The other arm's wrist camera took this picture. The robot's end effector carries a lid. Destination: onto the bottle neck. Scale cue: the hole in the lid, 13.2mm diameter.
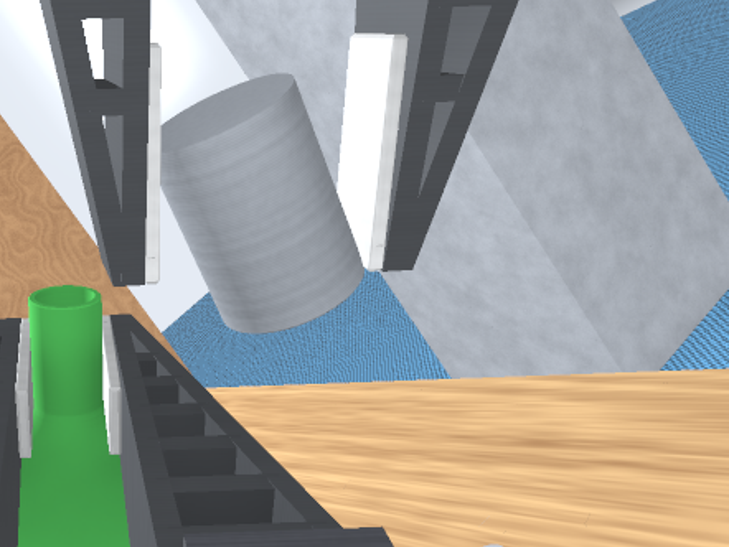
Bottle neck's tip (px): (64, 296)
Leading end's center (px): (291, 292)
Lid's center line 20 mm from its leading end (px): (229, 144)
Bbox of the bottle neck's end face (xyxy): [28, 284, 101, 308]
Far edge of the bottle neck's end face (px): (68, 284)
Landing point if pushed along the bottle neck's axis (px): (287, 353)
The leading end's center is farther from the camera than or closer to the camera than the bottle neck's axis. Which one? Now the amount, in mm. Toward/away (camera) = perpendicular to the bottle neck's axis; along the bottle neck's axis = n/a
Closer, 21.9 mm
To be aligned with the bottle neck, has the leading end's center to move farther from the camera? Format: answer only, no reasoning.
Yes
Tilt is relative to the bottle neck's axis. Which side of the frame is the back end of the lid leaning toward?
Left
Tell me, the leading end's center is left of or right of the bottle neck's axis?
Right
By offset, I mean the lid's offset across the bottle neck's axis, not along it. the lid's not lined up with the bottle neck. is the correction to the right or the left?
to the left
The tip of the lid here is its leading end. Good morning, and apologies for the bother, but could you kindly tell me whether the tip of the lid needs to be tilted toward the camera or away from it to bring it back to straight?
Toward
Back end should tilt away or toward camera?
away
